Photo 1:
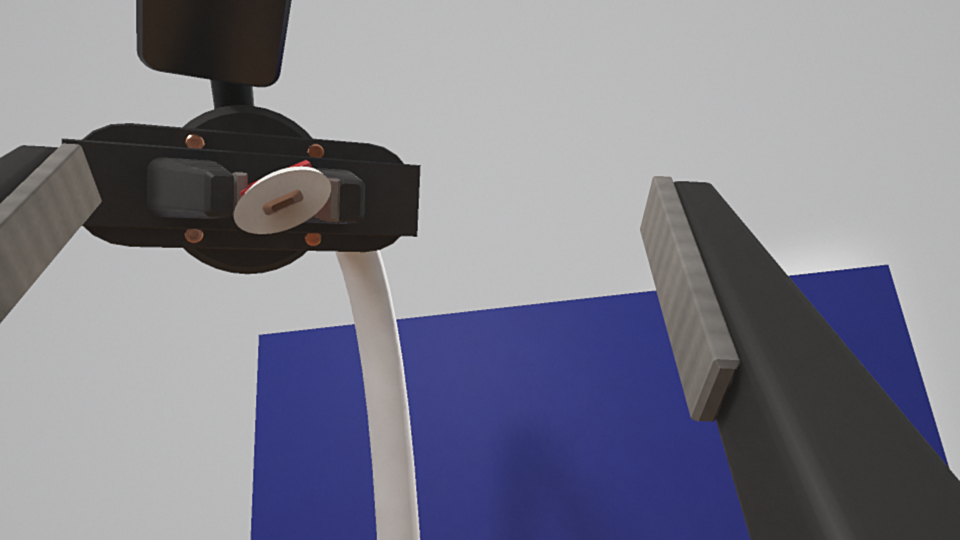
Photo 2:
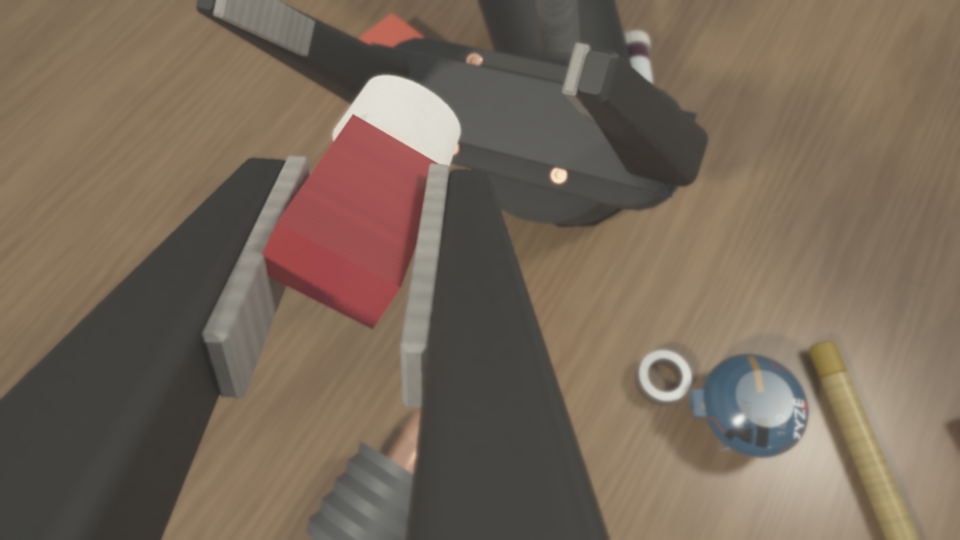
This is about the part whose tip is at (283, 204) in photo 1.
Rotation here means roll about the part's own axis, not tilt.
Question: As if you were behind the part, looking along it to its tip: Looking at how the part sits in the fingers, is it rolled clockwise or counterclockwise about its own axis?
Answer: Clockwise
